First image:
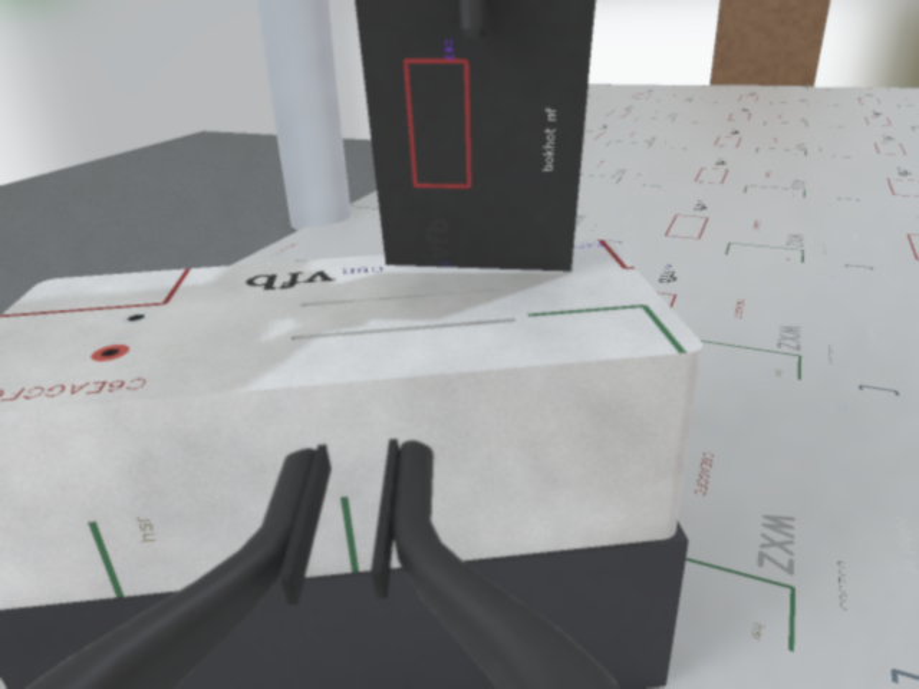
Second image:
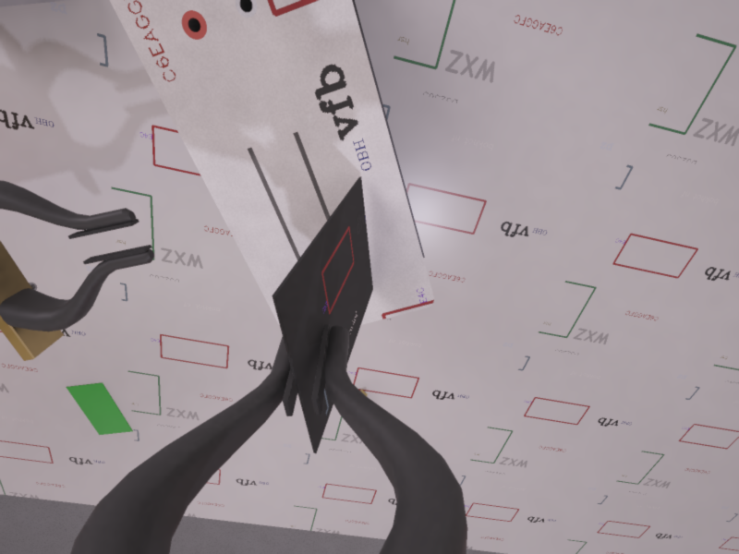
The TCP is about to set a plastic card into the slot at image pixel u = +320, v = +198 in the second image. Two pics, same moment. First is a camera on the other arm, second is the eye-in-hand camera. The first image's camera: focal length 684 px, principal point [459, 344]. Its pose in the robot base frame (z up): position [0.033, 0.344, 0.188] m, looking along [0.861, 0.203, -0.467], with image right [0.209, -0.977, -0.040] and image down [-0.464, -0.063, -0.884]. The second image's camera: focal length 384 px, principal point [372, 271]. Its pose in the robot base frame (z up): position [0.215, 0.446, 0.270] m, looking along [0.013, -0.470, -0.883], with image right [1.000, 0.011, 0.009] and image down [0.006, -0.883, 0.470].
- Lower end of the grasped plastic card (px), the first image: [477, 268]
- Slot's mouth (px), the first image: [402, 297]
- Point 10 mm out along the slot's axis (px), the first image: [399, 262]
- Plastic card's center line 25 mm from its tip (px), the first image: [476, 189]
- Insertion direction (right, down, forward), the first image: [0.04, 0.88, 0.47]
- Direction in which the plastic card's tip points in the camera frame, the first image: [0.03, 0.77, 0.64]
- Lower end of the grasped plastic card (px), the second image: [367, 237]
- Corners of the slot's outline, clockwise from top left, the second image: [293, 134], [298, 132], [344, 253], [340, 254]
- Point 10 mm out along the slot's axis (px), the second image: [318, 205]
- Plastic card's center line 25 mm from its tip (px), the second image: [353, 265]
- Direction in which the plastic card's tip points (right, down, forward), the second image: [0.19, -0.51, 0.84]
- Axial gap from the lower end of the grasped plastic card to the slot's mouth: 1.4 mm
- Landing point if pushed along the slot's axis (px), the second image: [367, 235]
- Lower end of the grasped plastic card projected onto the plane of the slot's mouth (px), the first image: [477, 272]
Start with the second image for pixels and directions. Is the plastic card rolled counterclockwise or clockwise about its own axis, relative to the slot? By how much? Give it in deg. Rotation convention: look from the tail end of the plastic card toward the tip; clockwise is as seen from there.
12° clockwise
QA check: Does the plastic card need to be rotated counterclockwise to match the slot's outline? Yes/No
Yes
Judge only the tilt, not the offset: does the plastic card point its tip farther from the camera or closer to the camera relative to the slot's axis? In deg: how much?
5° closer
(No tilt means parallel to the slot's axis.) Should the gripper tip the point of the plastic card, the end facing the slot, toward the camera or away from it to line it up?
Away from it
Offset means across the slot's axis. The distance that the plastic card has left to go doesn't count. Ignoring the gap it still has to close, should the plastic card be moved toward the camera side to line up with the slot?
Yes
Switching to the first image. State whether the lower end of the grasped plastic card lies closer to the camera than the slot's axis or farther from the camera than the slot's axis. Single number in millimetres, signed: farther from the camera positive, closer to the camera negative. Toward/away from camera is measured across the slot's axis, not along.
14.5
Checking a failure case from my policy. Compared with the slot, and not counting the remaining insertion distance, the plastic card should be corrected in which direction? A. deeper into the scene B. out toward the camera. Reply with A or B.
B
